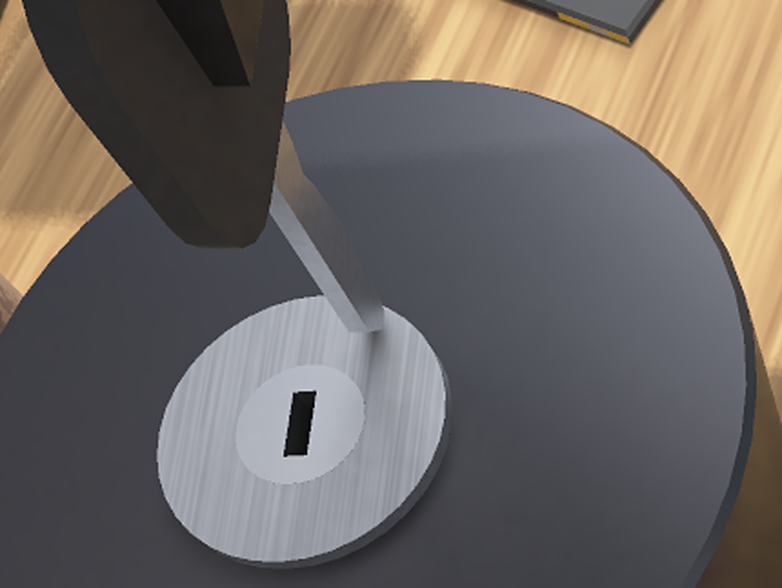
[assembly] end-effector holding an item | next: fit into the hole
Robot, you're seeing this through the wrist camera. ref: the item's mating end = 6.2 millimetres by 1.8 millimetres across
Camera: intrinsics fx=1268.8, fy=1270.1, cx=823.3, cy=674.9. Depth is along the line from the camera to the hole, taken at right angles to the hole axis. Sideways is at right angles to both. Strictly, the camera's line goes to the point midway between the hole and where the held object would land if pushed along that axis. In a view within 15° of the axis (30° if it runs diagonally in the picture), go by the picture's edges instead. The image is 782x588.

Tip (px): (374, 320)
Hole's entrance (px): (300, 423)
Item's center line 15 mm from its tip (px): (310, 217)
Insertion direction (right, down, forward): [0.11, 0.32, 0.94]
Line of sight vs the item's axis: 36.6°
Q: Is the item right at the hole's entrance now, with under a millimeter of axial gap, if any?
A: Yes
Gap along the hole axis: 0.3 mm
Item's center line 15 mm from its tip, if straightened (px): (291, 211)
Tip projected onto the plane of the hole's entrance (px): (375, 321)
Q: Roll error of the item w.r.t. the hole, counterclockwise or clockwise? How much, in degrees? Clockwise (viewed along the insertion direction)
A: 0.0°
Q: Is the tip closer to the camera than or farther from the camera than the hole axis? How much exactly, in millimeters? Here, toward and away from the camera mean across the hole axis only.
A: 3.9 mm farther
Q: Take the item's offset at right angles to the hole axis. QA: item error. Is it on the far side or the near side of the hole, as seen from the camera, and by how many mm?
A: Far side, 3.9 mm
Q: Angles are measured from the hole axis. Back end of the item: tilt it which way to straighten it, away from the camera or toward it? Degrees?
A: Away from the camera, 6.2°
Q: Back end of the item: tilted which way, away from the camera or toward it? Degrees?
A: Toward the camera, 6.2°
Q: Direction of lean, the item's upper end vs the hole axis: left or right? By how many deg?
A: 3.2° right
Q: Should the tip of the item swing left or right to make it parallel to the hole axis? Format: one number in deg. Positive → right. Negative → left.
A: +3.2
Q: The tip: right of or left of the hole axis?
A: Right
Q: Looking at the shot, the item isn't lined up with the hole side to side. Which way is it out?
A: Right
